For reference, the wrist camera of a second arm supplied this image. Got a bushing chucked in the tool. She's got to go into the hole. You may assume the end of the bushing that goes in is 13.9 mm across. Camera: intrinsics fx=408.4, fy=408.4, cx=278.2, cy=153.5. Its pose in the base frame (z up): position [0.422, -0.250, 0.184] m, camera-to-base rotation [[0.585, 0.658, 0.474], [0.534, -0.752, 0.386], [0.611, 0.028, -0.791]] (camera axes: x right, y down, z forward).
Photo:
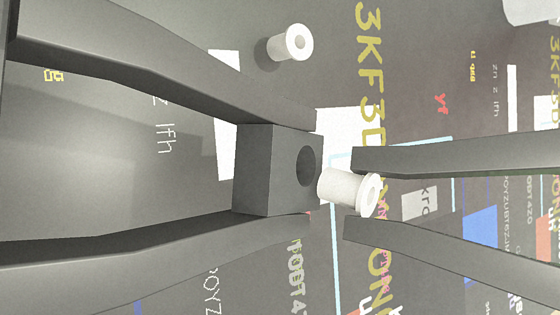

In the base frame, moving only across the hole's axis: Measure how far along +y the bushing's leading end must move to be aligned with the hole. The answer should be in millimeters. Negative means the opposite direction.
-0.8
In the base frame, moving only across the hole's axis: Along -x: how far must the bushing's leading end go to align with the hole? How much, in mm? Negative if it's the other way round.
11.7
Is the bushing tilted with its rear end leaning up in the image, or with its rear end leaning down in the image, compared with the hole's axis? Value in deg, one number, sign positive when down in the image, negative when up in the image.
11
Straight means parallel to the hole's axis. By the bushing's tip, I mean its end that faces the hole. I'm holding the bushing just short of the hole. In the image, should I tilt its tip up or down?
Down
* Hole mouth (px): (306, 166)
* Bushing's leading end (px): (325, 182)
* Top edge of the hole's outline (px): (307, 145)
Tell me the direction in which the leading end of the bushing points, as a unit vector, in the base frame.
[-0.37, -0.06, -0.93]
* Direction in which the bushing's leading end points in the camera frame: [-0.82, -0.22, 0.54]
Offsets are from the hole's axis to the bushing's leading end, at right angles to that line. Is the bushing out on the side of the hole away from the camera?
Yes
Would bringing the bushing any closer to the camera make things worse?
No
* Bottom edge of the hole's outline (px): (304, 187)
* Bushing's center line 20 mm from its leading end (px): (370, 196)
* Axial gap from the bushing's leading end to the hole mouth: 3.9 mm
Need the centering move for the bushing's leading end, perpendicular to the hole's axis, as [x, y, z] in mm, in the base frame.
[-11.7, -0.8, 3.5]
